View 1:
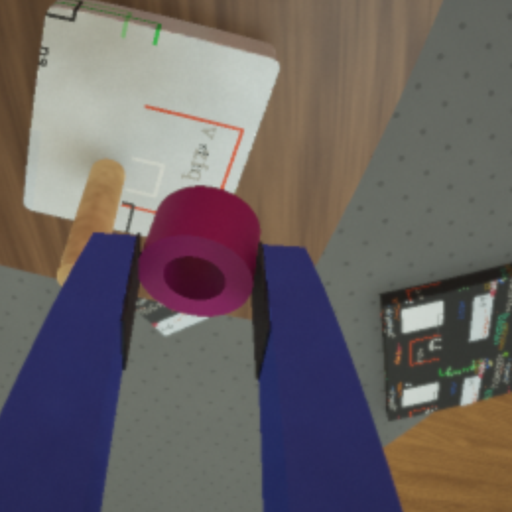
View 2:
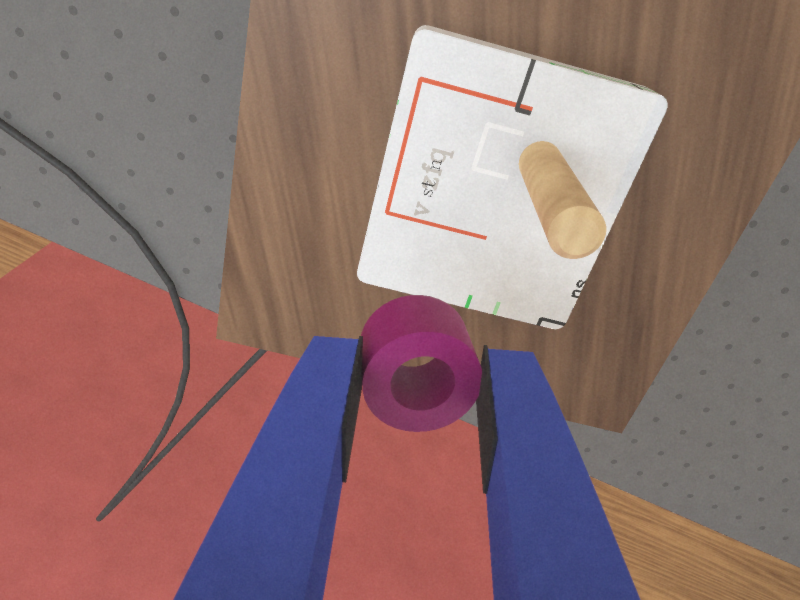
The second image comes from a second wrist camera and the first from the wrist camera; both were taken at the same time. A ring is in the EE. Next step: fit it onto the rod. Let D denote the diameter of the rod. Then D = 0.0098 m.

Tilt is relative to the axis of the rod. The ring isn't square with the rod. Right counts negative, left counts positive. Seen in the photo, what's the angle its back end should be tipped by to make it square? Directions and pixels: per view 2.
9°
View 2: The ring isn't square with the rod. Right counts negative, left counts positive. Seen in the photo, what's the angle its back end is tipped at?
-9°
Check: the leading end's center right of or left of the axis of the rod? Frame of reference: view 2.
left
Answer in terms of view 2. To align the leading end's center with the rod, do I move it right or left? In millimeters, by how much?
right, 31 mm
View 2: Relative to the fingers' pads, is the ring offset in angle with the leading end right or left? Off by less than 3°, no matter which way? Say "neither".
left
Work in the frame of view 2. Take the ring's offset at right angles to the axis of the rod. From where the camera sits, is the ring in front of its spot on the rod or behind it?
behind
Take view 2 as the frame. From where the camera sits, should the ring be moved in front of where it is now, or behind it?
in front
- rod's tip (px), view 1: (77,284)
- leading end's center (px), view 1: (207,227)
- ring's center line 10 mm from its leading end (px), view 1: (197,265)
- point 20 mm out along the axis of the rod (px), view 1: (58,357)
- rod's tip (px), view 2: (578,236)
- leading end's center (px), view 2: (413,342)
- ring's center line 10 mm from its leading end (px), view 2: (420,373)
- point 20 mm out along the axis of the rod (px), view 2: (608,295)
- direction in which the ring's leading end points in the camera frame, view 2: [-0.09, -0.45, 0.89]
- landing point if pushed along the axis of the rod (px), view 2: (414,331)
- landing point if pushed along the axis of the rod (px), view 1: (207,215)
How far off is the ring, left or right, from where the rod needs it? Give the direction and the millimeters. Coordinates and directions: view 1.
24 mm right
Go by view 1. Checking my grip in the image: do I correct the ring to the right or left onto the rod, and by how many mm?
Left, 24 mm
